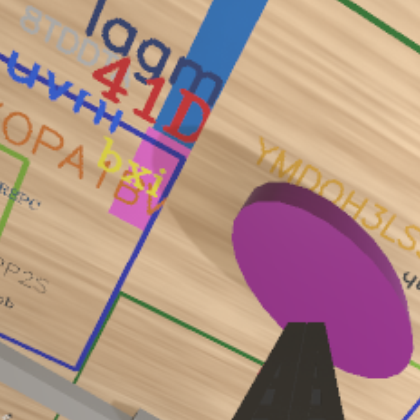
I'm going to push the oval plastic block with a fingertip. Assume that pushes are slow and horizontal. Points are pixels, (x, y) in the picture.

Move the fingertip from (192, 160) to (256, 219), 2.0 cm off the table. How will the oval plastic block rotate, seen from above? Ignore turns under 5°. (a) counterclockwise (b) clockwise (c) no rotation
c
